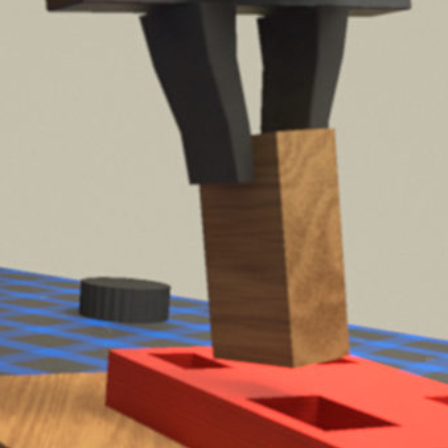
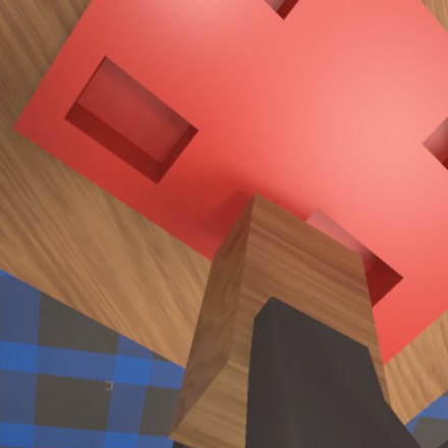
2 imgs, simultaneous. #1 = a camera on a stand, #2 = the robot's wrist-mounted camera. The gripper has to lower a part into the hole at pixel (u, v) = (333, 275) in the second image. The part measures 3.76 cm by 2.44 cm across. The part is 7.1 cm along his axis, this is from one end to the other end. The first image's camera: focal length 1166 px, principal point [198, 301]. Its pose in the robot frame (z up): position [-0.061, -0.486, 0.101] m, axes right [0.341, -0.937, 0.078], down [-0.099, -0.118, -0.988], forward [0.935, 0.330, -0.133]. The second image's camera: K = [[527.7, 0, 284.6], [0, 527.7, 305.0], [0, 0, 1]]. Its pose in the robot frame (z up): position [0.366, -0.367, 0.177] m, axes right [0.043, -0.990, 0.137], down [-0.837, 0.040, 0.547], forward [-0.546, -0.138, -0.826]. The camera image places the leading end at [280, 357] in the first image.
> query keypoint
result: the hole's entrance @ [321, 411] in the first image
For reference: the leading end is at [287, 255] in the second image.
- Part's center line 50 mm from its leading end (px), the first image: [268, 200]
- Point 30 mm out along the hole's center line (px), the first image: [330, 314]
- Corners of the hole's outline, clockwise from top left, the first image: [243, 398], [318, 394], [404, 426], [324, 432]
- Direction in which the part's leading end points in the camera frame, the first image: [0.08, 0.99, 0.12]
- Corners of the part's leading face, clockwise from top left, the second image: [255, 191], [361, 255], [315, 310], [213, 254]
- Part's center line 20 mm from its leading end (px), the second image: [286, 292]
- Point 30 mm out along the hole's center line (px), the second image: [355, 325]
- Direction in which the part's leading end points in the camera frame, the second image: [0.02, -0.58, 0.81]
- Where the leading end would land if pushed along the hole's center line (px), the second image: [282, 237]
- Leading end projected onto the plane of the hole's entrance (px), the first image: [276, 394]
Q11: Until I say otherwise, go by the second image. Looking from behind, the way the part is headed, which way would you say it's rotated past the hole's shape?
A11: Counterclockwise.
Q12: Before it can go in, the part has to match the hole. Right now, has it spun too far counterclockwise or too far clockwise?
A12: counterclockwise
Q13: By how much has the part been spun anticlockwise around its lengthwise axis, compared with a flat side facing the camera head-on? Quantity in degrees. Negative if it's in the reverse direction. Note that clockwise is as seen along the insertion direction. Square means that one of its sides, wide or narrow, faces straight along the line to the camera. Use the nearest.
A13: -32
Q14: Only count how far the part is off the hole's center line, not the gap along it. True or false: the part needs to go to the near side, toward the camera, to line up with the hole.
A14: False
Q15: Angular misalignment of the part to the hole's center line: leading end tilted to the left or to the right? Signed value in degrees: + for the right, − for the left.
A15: 9
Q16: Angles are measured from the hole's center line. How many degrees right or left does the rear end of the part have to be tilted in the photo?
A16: 9° right.
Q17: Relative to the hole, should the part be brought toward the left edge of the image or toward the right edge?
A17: It should be brought toward the right edge.
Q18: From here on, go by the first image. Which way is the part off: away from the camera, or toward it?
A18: away
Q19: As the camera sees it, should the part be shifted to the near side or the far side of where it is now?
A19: the near side
